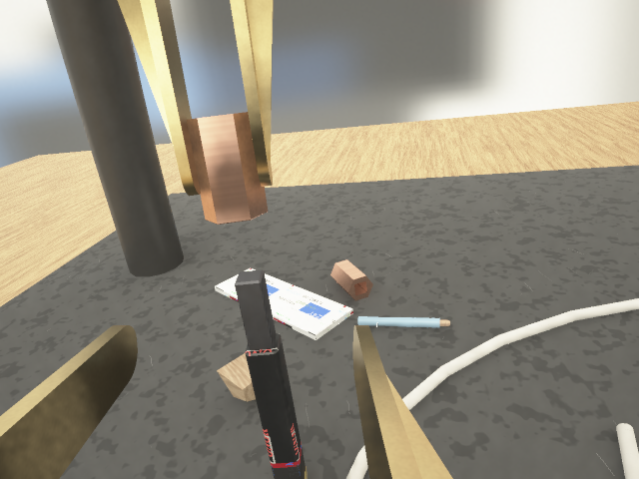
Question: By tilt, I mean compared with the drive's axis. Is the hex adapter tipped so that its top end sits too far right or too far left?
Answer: right
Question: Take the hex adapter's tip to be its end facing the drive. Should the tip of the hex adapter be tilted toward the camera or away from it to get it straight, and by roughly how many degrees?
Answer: Away from the camera, 6°
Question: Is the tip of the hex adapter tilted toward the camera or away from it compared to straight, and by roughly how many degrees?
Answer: Toward the camera, 6°
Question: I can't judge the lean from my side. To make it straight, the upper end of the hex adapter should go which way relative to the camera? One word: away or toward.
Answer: toward
